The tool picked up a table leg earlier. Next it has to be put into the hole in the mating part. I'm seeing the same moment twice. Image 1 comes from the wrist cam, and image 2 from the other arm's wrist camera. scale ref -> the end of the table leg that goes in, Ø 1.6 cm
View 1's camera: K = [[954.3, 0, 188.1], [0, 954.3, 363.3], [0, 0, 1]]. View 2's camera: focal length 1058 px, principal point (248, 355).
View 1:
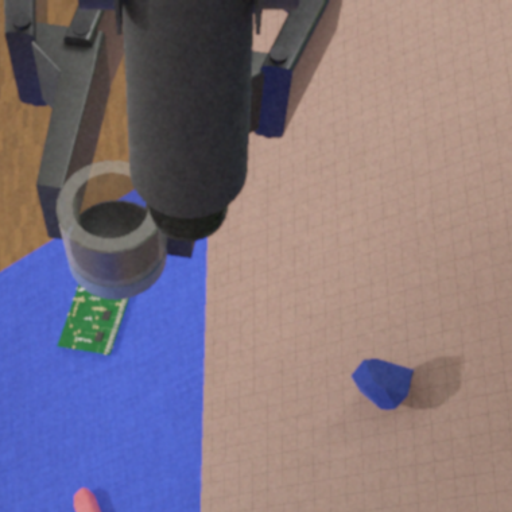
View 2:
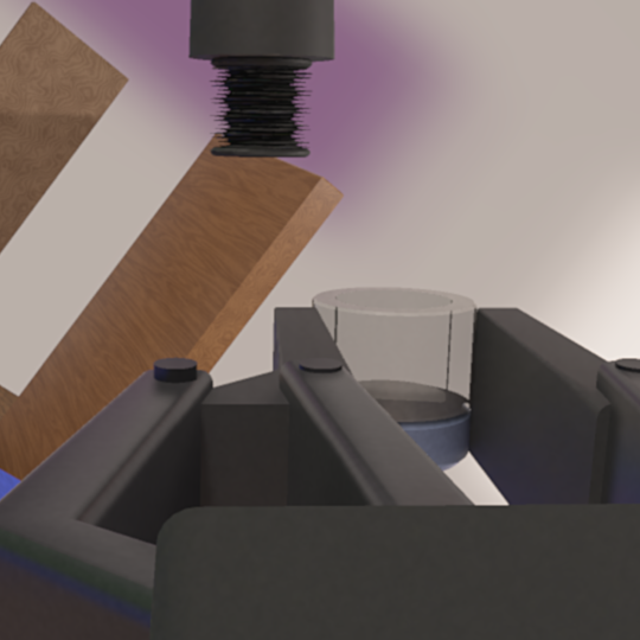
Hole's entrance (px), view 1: (110, 205)
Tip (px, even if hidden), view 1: (188, 209)
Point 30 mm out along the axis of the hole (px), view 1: (99, 121)
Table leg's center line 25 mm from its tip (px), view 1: (188, 132)
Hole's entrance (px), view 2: (393, 299)
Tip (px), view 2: (260, 156)
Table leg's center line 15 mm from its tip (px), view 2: (261, 55)
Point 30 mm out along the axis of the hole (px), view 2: (402, 91)
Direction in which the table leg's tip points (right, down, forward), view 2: [-0.01, 0.98, 0.21]
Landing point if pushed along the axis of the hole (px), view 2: (258, 287)
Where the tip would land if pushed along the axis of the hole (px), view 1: (188, 259)

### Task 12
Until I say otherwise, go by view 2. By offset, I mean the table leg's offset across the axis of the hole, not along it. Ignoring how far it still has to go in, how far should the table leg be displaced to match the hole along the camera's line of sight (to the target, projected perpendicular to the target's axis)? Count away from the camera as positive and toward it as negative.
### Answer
-8.3 mm

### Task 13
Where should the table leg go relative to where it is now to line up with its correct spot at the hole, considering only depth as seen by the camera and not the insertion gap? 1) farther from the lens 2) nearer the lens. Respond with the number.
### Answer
2
